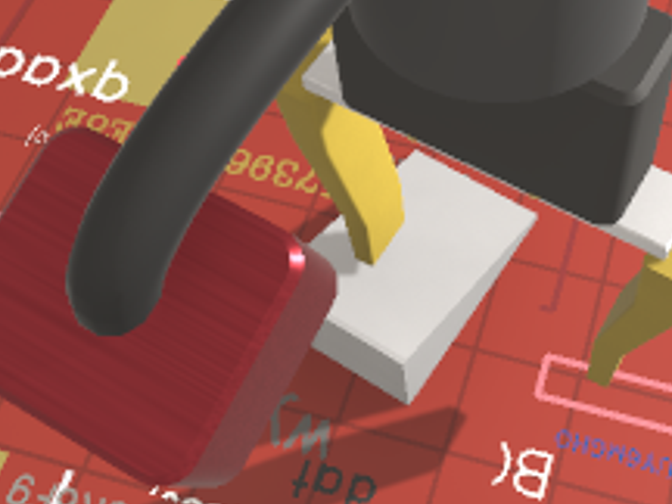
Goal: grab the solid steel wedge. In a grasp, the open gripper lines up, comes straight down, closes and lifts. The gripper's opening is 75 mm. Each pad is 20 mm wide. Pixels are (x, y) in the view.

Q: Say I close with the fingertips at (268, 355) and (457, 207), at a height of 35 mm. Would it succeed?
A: No.
